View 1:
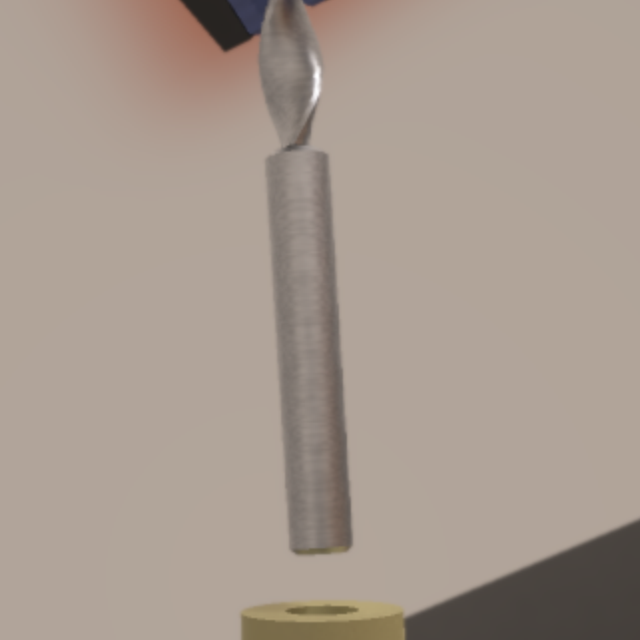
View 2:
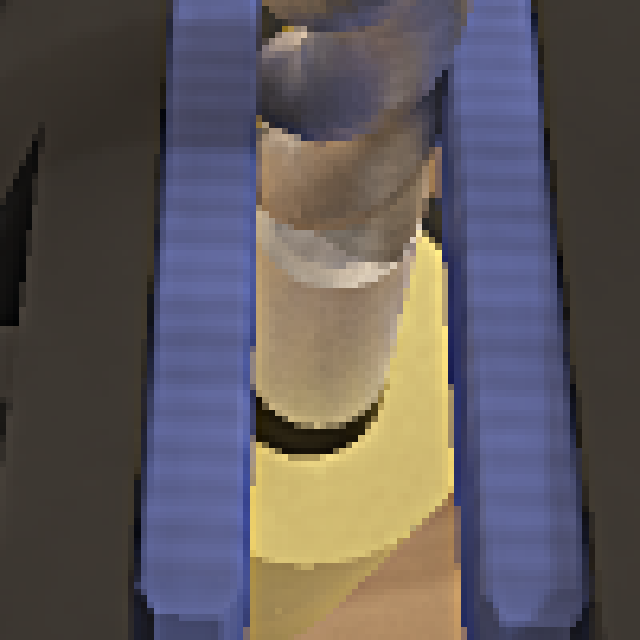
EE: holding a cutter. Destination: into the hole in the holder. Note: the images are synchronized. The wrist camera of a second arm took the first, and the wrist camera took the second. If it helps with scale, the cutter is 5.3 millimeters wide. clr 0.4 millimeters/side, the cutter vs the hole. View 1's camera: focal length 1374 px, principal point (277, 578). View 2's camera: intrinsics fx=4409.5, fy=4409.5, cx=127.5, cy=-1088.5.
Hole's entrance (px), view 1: (322, 610)
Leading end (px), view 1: (321, 553)
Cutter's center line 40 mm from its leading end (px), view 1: (290, 59)
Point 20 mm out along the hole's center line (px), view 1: (317, 365)
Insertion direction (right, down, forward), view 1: [0.02, 0.99, 0.11]
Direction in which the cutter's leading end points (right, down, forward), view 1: [0.06, 1.00, 0.05]
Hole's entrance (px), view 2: (305, 371)
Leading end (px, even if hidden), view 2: (317, 352)
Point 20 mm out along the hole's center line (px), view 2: (355, 289)
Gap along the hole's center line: 4.7 mm
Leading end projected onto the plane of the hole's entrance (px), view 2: (306, 370)
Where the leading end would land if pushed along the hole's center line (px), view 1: (322, 610)
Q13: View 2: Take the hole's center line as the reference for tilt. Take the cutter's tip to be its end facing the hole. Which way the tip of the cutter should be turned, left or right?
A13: It should be turned to the left.
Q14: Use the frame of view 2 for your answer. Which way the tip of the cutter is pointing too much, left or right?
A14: It points too much to the right.
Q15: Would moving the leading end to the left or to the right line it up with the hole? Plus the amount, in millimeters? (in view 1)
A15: Left, 0.1 mm
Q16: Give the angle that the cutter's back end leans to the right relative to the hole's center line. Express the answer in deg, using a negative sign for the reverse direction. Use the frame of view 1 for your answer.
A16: -2
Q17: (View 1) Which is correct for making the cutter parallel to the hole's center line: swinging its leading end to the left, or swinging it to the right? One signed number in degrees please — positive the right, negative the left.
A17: -2
